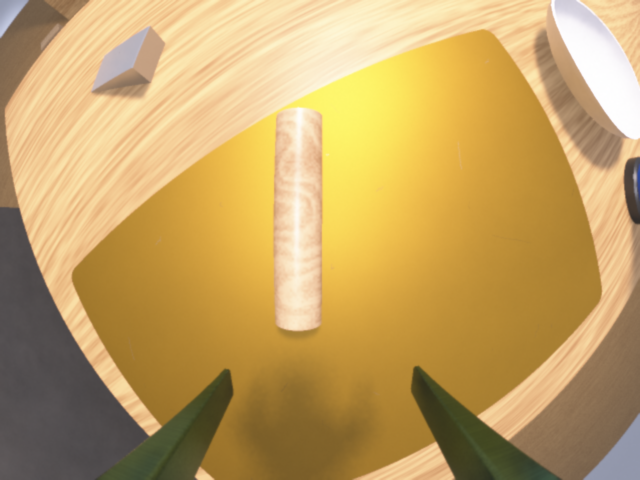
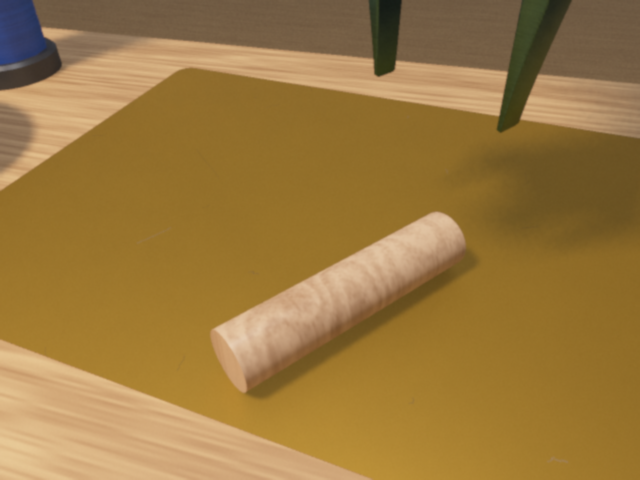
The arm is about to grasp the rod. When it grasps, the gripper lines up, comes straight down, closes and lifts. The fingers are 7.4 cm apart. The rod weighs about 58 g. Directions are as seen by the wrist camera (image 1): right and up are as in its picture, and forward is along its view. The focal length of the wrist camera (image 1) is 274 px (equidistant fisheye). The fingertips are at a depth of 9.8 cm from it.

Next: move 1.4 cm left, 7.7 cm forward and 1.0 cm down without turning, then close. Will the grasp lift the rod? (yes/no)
no

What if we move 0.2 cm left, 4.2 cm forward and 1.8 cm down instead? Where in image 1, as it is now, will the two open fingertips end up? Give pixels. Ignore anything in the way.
(253, 374) and (383, 372)

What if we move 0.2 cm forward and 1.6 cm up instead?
(229, 344) and (414, 341)

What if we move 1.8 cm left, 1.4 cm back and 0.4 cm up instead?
(177, 381) and (376, 389)

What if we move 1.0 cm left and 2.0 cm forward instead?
(224, 360) and (379, 360)

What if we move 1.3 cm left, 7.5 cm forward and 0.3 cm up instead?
(247, 322) and (358, 322)

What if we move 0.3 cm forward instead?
(234, 377) and (409, 375)

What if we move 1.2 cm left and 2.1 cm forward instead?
(222, 358) and (375, 359)

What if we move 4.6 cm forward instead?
(255, 343) and (387, 341)
